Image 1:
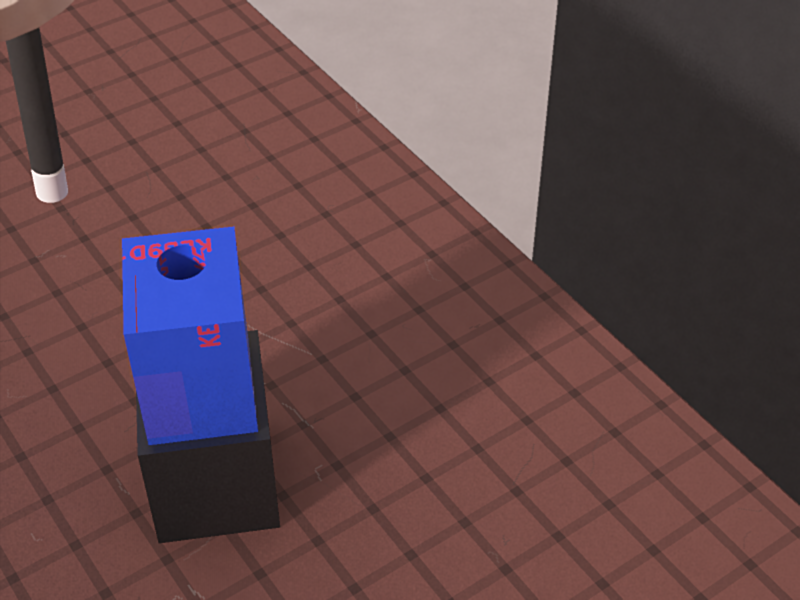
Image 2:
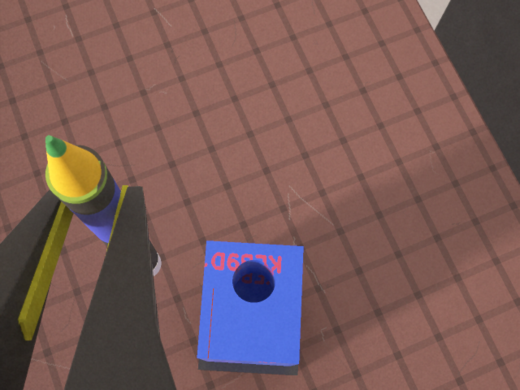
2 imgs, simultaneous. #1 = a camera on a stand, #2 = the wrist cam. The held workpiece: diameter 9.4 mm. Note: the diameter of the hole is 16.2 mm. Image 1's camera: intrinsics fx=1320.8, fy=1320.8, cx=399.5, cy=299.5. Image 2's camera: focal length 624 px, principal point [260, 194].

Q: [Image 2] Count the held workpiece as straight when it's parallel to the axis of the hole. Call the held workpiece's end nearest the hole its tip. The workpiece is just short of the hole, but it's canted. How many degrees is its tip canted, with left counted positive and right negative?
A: +3°

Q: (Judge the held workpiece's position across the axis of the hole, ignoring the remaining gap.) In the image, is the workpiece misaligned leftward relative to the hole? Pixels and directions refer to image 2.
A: Yes

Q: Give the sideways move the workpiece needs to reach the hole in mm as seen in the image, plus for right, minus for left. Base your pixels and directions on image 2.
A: +34.6 mm

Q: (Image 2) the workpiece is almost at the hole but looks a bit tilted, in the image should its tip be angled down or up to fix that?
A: its tip should be angled down.

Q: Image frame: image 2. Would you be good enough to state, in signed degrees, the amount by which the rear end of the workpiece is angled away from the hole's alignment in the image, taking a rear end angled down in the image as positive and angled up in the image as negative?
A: +2°
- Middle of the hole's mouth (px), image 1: [181, 262]
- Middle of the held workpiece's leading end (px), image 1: [52, 194]
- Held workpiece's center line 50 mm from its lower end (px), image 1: [27, 60]
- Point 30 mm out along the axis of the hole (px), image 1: [169, 193]
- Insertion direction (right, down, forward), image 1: [0.00, 0.69, 0.72]
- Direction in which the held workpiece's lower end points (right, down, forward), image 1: [-0.05, 0.68, 0.73]
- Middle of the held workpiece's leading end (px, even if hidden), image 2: [146, 264]
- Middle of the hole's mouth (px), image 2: [253, 281]
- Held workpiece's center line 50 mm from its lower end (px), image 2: [124, 235]
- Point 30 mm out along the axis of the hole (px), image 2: [254, 267]
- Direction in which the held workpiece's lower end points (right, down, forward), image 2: [-0.07, 0.25, 0.97]
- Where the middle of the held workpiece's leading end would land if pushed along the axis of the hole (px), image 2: [161, 280]
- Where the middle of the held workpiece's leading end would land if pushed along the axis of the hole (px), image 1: [73, 277]
